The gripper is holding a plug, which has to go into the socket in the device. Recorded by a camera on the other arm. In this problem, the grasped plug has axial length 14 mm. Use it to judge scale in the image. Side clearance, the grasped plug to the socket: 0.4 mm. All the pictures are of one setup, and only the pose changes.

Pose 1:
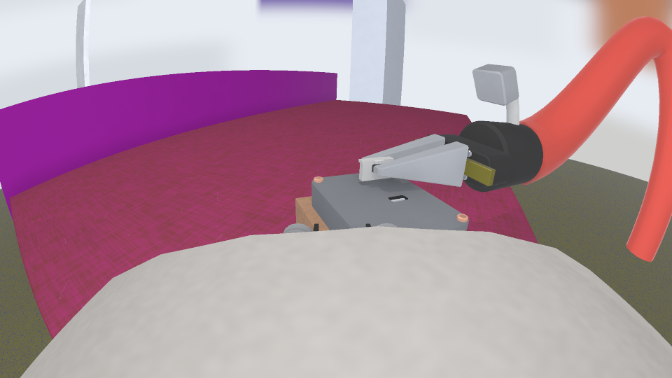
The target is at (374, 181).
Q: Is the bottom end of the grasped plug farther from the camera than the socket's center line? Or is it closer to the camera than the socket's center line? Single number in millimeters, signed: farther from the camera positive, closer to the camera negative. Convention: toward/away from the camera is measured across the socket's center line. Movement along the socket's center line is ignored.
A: 0
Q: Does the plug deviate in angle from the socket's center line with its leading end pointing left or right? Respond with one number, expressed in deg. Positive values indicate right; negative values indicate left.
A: 0
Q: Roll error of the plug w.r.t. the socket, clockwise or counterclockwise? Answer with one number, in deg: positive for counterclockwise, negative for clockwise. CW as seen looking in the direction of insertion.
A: 0
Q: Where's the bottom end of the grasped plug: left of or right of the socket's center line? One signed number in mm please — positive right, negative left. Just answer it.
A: 0
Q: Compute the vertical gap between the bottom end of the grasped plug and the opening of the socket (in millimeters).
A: 2

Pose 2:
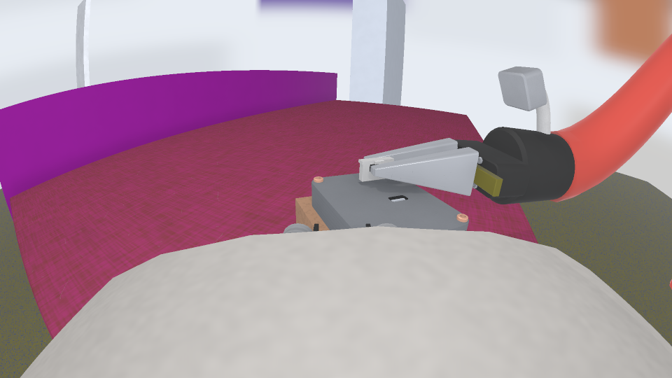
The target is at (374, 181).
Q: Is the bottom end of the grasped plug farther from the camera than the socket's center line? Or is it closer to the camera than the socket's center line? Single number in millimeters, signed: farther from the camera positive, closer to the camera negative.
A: 0
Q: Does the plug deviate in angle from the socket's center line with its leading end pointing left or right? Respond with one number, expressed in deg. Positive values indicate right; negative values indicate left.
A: 0
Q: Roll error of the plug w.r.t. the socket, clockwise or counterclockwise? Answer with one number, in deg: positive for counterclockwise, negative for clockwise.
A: 0
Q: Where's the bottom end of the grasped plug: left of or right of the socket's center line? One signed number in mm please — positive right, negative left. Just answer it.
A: 0
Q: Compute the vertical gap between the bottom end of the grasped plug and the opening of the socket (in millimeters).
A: 2

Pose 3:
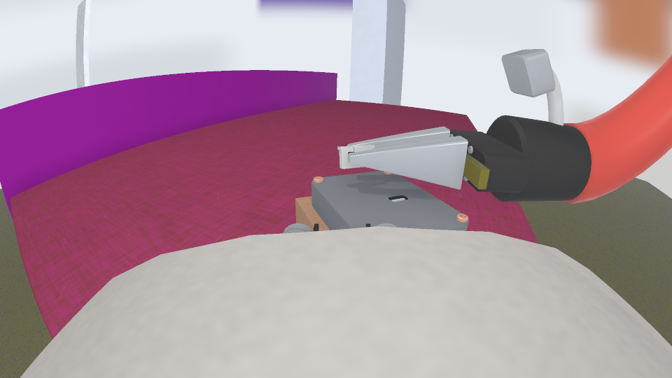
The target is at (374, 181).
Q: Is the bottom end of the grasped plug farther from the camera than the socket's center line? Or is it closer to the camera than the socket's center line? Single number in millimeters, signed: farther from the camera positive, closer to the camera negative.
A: -4
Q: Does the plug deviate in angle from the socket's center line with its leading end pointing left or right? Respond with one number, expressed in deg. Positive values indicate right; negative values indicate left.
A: 5
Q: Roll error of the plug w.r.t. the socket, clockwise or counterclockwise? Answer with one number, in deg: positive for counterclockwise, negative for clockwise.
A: 0
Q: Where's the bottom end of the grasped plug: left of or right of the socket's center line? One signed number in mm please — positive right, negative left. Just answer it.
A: -13
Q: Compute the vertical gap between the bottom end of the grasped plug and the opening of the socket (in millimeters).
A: 11

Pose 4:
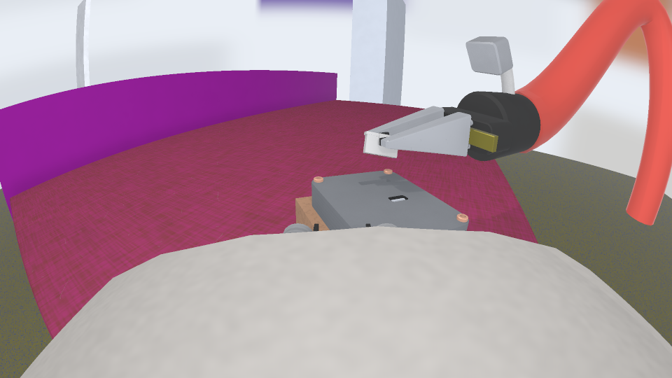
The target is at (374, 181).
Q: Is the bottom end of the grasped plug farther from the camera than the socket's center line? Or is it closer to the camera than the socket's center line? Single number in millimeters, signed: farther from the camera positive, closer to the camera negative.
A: 1
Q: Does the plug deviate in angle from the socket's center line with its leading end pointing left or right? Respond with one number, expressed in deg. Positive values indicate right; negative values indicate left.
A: -2
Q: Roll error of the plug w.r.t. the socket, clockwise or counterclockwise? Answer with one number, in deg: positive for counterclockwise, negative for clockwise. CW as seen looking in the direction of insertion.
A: -13
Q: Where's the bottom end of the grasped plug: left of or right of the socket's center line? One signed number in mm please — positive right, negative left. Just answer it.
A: 2
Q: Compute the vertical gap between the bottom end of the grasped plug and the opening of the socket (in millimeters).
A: 19

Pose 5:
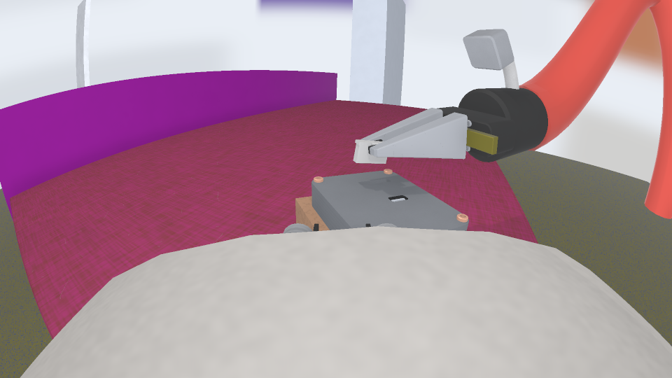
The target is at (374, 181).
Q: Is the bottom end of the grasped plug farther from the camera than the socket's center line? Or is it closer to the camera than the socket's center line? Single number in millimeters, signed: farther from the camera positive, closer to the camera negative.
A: -3
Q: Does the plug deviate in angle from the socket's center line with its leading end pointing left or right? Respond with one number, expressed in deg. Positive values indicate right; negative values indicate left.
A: -7
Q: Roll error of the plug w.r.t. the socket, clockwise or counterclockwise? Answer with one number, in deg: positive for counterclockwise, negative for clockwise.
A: 0
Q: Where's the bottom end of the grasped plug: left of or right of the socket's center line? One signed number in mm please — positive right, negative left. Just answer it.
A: -5
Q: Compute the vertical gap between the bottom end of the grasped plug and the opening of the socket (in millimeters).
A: 14

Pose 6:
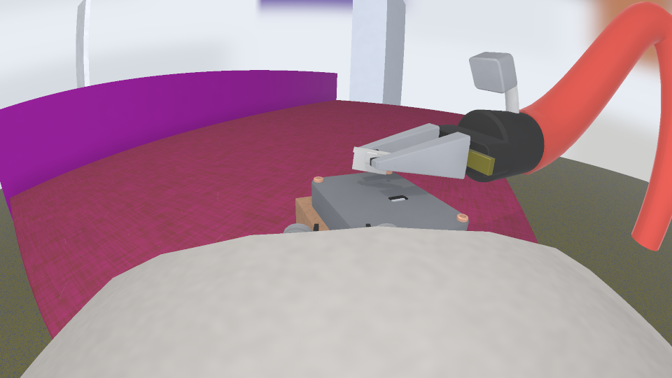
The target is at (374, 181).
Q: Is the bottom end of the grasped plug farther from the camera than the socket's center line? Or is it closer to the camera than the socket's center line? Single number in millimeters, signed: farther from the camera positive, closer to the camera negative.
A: -2
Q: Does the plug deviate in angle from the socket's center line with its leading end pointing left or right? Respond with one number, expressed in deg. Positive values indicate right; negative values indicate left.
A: -5
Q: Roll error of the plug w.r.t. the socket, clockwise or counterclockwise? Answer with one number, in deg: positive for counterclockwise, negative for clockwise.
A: -32
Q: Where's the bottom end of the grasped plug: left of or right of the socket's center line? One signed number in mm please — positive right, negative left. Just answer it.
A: -5
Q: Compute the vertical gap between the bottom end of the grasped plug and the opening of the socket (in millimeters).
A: 8

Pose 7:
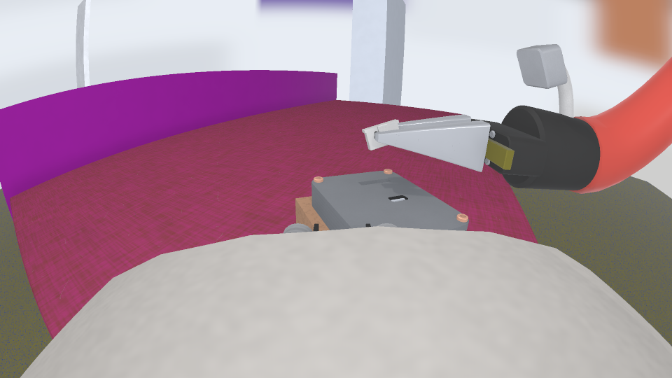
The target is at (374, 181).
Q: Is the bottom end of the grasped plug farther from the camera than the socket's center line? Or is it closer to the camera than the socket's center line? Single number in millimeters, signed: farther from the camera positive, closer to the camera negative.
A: 2
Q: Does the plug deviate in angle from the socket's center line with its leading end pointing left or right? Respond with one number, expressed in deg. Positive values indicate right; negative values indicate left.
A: 18
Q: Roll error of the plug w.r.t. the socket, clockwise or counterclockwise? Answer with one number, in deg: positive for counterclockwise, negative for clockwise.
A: -10
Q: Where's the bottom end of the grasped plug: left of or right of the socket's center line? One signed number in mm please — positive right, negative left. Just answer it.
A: 5
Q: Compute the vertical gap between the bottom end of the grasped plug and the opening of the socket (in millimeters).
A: 26

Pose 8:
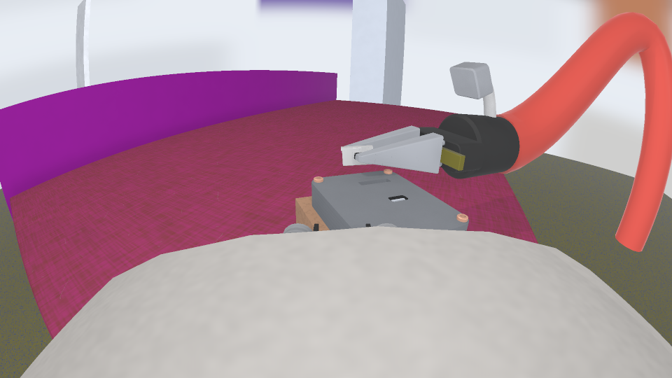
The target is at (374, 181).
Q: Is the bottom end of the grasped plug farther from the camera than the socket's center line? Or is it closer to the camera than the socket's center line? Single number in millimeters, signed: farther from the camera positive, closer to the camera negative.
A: 28
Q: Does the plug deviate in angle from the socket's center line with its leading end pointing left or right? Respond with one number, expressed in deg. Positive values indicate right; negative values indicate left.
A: 6
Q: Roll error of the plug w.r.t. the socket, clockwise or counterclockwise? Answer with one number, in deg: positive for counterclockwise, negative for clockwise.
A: -24
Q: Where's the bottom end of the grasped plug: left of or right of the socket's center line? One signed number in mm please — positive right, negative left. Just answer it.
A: -14
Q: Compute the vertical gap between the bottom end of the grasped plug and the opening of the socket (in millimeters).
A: 3
